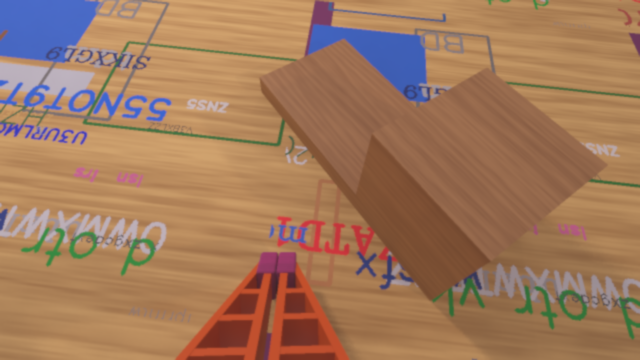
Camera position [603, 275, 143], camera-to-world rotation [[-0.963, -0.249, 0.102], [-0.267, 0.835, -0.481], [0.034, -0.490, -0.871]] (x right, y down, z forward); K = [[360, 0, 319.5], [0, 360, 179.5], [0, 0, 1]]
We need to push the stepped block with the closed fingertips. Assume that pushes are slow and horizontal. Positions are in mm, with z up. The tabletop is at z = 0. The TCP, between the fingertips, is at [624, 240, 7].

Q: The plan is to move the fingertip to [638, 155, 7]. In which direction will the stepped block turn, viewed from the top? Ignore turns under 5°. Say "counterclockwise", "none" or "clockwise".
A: clockwise

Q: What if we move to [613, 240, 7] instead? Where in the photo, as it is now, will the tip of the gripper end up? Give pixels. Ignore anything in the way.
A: [307, 273]

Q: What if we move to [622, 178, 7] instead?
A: [326, 140]
